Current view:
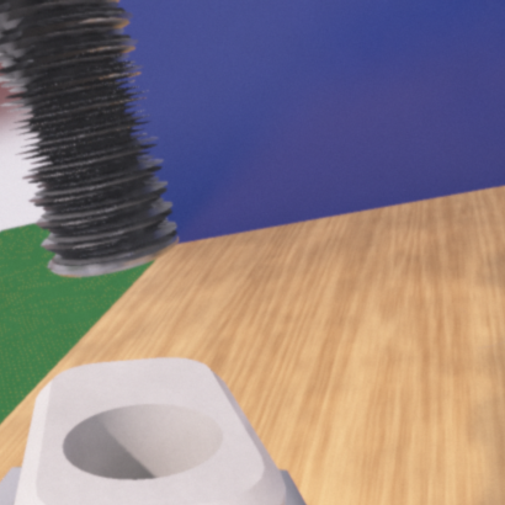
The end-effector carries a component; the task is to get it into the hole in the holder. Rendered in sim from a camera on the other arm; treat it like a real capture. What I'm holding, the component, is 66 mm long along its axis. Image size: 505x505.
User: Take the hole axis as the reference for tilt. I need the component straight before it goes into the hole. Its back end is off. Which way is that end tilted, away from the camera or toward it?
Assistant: Toward the camera.

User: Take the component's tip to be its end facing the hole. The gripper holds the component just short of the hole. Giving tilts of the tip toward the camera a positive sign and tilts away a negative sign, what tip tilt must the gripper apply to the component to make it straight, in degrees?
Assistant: +4.2°

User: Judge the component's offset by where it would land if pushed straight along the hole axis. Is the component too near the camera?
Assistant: No

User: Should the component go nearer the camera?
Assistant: Yes

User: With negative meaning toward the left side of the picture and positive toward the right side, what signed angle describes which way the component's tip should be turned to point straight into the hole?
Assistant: -10.9°

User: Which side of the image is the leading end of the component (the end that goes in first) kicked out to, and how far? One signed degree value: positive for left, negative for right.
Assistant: -10.9°

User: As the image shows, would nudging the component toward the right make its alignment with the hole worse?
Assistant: No
